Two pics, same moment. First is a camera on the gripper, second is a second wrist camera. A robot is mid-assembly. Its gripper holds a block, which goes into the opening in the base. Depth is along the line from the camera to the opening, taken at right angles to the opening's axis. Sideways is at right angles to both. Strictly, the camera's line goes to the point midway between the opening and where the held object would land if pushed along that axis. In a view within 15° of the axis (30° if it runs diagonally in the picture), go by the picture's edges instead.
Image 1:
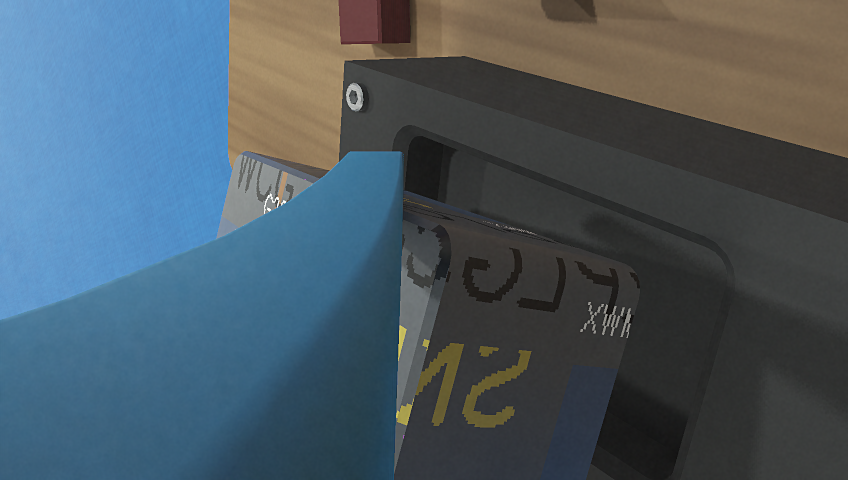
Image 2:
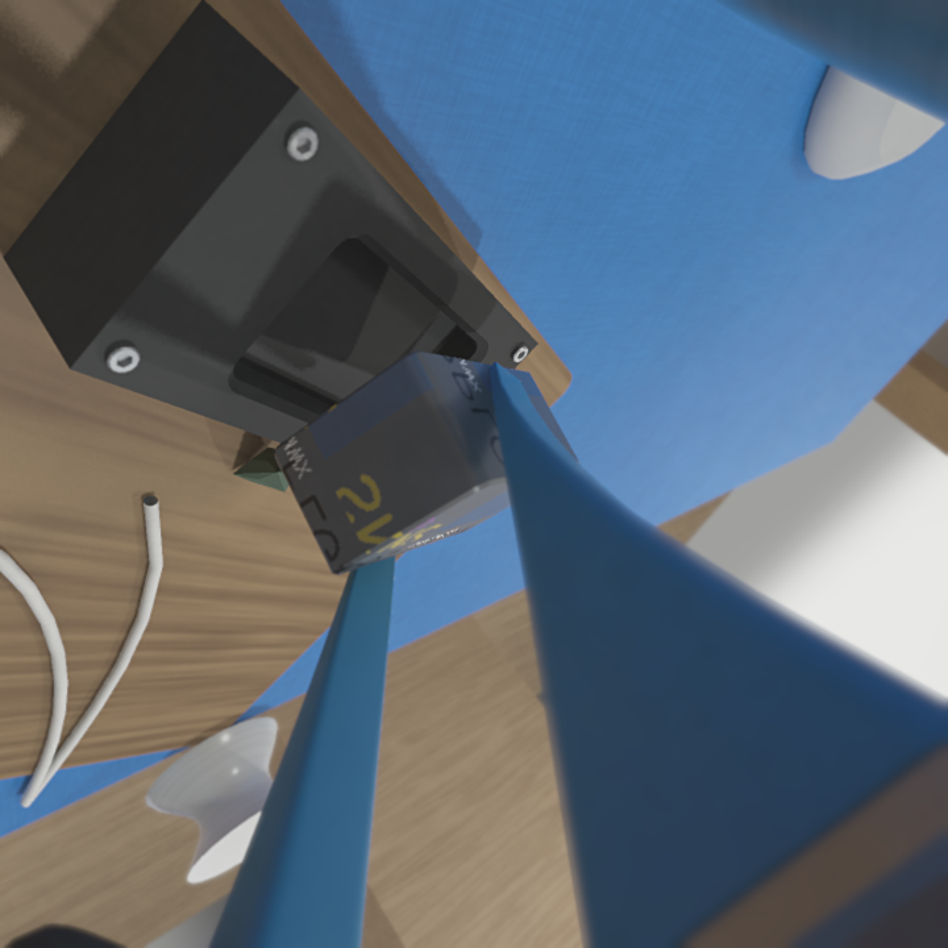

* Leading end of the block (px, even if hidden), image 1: (449, 337)
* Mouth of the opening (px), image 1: (515, 293)
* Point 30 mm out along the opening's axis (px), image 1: (359, 347)
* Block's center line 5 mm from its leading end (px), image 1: (419, 334)
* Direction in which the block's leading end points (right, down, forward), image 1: [0.82, 0.16, 0.55]
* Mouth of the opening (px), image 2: (377, 363)
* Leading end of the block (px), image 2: (417, 406)
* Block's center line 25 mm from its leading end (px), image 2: (473, 512)
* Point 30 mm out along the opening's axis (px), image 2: (458, 454)
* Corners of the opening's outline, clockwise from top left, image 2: (355, 237), (486, 350), (392, 450), (230, 380)
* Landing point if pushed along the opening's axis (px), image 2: (372, 355)
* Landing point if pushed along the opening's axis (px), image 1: (530, 307)
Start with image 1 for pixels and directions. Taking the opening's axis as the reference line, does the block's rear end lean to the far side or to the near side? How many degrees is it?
0 deg
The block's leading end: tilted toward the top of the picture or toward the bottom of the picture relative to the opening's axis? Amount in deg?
Down, 21 deg
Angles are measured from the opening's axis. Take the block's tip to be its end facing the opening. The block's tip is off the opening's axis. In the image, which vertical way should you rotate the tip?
Up
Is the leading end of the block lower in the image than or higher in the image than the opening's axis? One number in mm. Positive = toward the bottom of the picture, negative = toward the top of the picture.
3
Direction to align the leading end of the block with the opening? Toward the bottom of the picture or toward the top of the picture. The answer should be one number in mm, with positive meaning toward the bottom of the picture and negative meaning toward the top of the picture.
-3
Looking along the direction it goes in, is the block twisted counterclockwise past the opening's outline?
Yes.
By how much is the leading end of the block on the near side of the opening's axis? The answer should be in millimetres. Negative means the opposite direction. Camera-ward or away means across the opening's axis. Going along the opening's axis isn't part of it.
2
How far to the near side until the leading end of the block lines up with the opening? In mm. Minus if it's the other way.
-2
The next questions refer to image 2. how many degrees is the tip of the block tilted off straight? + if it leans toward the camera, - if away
+16°
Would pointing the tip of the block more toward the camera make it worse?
Yes
